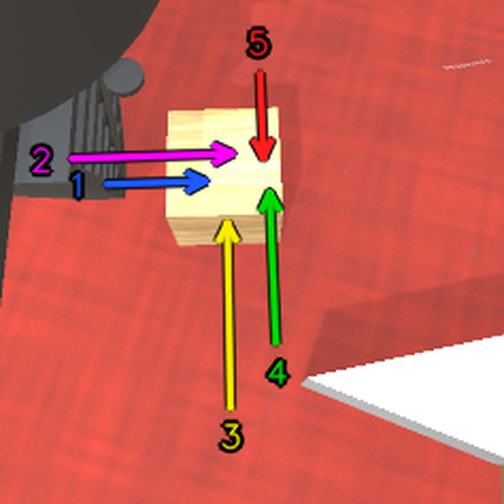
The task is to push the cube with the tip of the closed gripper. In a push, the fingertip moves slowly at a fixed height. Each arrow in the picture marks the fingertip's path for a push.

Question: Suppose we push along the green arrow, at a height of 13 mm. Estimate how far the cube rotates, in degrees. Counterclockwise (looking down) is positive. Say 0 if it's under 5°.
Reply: 28
